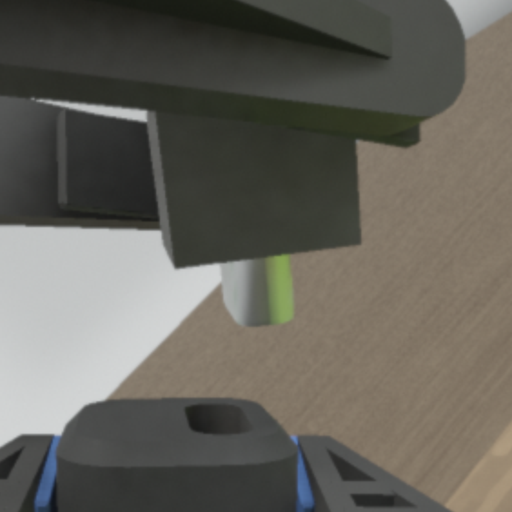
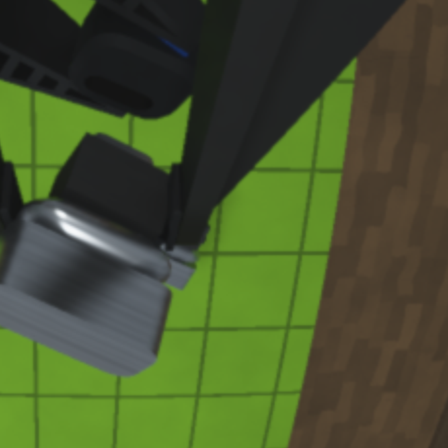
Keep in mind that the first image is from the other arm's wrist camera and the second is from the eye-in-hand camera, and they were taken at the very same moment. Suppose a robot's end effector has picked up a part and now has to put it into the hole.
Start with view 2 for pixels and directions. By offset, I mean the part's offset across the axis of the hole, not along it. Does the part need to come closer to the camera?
Yes.
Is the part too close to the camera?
No.
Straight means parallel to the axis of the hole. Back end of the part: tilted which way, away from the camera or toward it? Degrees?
Toward the camera, 9°
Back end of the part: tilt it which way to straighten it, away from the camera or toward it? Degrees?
Away from the camera, 9°
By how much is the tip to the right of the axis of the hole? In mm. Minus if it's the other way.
3.6
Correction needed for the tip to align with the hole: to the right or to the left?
Left
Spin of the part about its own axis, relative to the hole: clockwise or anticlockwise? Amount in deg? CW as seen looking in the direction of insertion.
Anticlockwise, 1 degree
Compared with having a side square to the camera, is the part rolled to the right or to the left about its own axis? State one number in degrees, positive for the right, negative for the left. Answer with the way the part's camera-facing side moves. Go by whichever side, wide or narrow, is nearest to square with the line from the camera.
14
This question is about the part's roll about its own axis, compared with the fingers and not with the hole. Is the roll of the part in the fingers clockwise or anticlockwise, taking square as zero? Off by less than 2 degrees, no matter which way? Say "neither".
Clockwise
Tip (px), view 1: [257, 311]
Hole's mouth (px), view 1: [216, 417]
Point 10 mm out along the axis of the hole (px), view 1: [217, 322]
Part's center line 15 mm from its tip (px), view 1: [244, 167]
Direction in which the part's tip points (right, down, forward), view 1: [0.12, 0.94, 0.33]
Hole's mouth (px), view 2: [118, 93]
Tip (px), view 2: [122, 151]
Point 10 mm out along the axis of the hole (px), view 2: [110, 130]
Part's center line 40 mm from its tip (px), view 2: [71, 306]
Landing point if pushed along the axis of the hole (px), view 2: [130, 112]
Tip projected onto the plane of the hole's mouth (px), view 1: [256, 407]
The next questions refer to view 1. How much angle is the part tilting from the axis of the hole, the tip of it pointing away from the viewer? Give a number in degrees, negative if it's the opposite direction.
7
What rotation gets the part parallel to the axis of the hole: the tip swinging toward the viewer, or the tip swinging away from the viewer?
Toward
